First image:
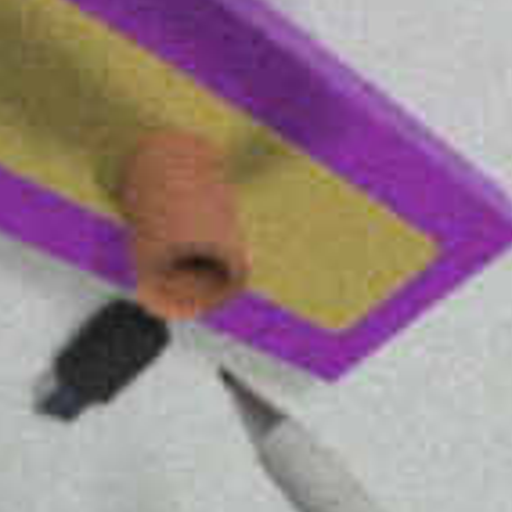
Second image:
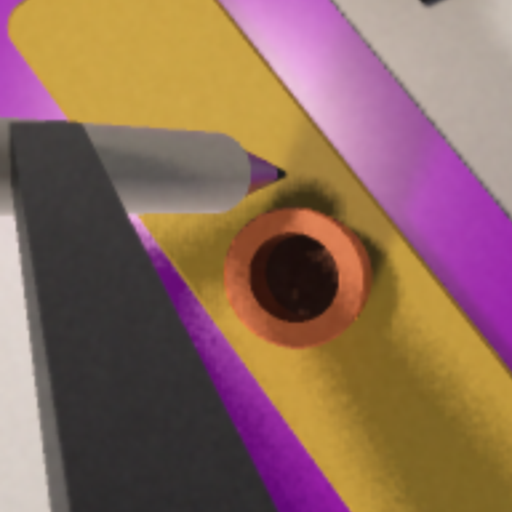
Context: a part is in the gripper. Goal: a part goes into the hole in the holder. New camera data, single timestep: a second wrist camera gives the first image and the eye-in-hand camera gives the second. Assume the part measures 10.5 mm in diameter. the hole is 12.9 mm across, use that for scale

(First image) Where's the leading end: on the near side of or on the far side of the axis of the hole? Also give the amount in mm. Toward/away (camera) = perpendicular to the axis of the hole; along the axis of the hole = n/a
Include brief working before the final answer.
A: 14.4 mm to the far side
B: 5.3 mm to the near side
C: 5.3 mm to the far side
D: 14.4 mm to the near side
Leading end at (219, 368), hole at (192, 281)
Gap along the axis ≈ 8.5 mm
Pushed straight in, it lands at (211, 332)
Its miss has a component of 54.6 px to the far side
Scale that way ≈ 3.79 px/mm
Offset = 54.6 / 3.79 = 14.4 mm
Answer: A

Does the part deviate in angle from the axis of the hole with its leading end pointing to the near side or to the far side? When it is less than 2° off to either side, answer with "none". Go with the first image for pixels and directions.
Far side

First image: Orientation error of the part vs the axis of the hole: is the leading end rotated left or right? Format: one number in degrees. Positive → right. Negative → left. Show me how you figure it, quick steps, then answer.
Leading end at (219, 368)
30 mm back along its center line: (312, 478)
If it were straight, that would be at (254, 509)
The difference has a component of 63.3 px right
At about 6.16 px/mm, that's 63.3 / 6.16 = 10.3 mm
Its back end leans asin(10.3 / 30) = 20° that way, so its leading end points left
Answer: -20
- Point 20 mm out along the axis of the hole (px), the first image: (212, 369)
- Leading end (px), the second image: (283, 174)
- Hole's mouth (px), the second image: (293, 277)
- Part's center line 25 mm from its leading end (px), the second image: (200, 171)
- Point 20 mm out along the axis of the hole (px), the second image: (281, 279)
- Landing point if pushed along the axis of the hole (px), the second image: (288, 176)

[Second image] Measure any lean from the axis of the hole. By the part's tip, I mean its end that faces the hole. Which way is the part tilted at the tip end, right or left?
Right

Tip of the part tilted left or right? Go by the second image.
Right
